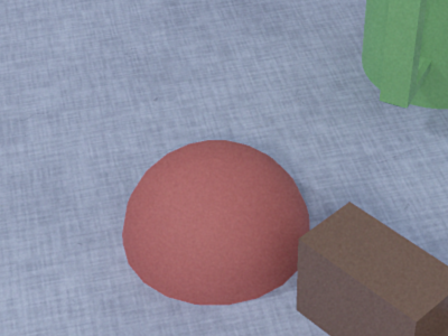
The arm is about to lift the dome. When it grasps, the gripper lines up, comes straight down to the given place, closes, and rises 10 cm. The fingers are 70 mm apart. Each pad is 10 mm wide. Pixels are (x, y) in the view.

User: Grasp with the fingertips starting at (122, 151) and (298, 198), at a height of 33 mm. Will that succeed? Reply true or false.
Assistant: false
